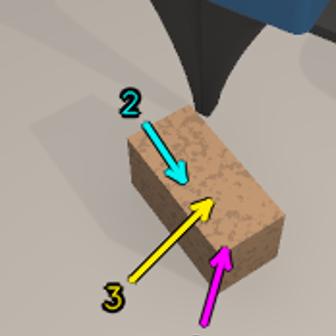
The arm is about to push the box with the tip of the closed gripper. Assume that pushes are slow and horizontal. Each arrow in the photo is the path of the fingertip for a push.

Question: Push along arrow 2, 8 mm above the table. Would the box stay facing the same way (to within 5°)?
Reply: Yes
